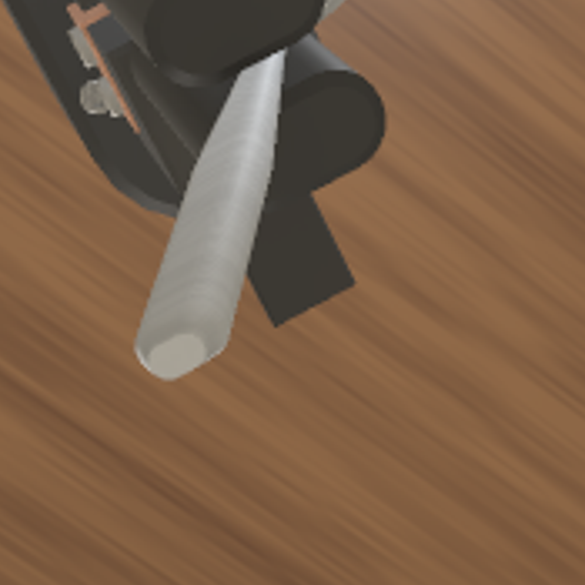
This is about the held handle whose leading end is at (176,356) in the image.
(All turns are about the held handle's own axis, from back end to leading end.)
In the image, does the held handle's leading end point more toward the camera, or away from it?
Toward
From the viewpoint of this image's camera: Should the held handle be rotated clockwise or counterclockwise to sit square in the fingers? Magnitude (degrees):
Clockwise, 5°
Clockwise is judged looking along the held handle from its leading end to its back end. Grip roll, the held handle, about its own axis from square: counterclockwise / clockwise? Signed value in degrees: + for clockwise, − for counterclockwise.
-5
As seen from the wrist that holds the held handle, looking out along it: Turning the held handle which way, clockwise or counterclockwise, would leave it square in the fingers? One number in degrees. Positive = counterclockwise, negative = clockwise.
5
